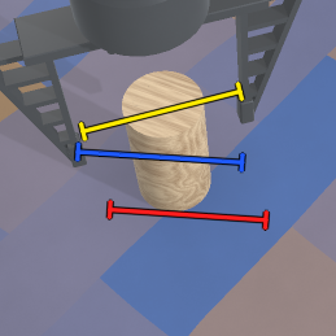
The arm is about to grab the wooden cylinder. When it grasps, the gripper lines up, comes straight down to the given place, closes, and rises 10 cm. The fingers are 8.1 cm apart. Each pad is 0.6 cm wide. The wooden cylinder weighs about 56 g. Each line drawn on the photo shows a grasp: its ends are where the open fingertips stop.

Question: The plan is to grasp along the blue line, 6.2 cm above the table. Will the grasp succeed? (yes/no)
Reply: no
